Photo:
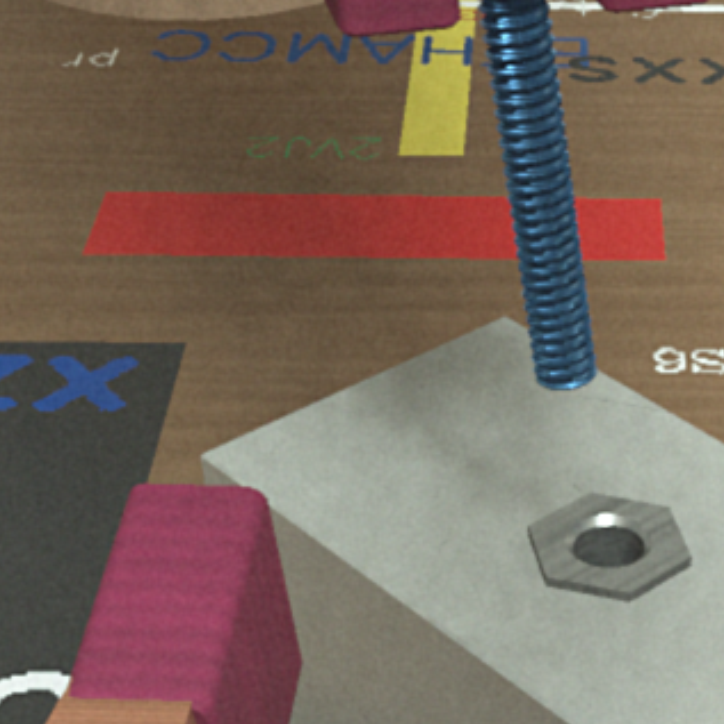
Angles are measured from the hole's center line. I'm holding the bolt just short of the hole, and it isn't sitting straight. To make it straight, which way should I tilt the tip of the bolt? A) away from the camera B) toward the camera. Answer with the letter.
A
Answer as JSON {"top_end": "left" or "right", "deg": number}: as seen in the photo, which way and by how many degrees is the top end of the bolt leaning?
{"top_end": "left", "deg": 7}
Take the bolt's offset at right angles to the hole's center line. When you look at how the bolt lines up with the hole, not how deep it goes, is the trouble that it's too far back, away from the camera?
No
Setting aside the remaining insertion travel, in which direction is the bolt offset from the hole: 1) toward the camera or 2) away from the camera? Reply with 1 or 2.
1
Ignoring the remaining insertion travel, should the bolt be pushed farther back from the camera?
Yes.
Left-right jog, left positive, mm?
-4.2 mm
